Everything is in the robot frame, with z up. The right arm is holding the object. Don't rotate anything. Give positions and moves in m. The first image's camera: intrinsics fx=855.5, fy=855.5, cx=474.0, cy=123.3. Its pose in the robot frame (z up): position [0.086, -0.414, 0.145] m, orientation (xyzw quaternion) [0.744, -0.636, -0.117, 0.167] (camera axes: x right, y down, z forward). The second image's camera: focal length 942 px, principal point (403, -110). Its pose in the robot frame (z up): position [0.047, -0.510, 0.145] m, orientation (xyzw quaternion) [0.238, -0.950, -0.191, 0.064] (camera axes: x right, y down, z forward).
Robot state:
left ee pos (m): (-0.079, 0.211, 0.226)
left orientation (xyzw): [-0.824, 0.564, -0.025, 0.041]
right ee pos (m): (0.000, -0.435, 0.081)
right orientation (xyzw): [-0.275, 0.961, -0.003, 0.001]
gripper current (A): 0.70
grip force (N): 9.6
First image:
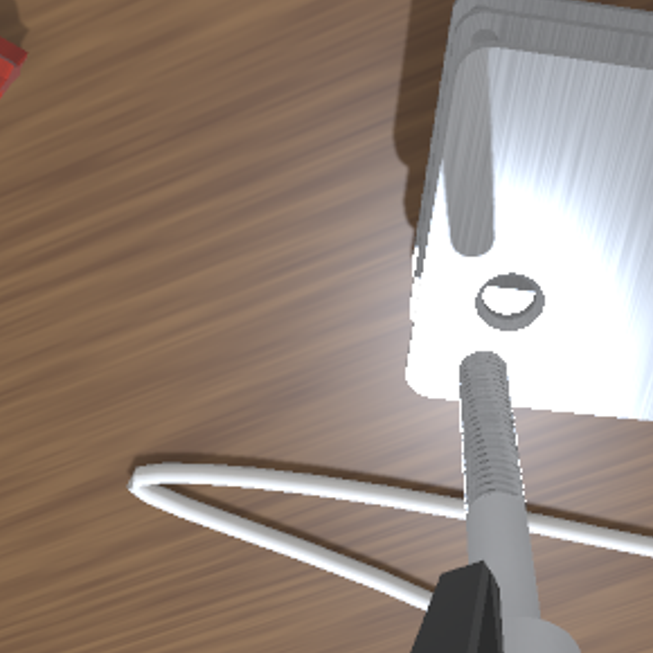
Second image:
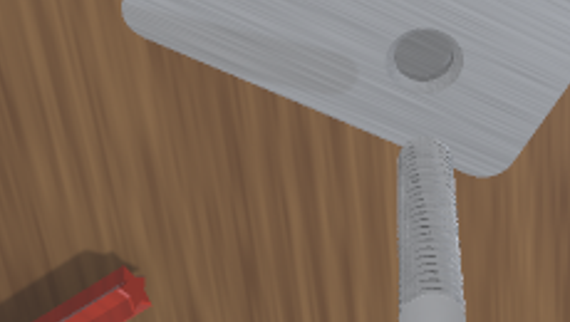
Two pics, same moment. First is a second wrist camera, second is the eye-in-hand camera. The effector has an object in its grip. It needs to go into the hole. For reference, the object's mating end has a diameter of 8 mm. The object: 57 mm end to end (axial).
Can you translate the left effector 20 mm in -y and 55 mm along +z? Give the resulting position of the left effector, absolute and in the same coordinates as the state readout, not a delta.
(-0.079, 0.191, 0.281)
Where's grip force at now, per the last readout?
9.6 N
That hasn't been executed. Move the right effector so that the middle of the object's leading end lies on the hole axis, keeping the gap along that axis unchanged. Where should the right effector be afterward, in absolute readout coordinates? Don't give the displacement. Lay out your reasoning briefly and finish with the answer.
Now at (0.000, -0.435, 0.081)
Move by (0.002, -0.005, 0.000)
x: 0.000 + 0.002 = 0.002
y: -0.435 - 0.005 = -0.440
z: 0.081 + 0.000 = 0.081
So: (0.002, -0.440, 0.081)
